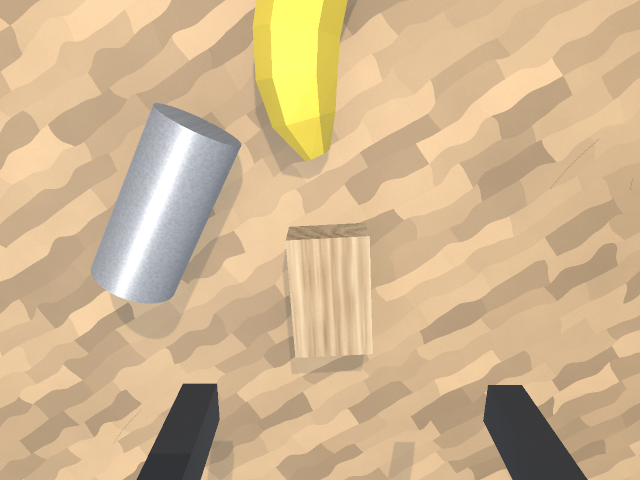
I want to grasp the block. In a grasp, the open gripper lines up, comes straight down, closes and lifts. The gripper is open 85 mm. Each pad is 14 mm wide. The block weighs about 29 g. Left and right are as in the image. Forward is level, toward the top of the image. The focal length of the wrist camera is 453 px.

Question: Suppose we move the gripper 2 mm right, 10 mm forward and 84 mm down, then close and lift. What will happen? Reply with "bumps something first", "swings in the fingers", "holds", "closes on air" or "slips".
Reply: holds

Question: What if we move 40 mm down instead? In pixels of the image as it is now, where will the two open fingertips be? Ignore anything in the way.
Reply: (240, 337) and (451, 338)
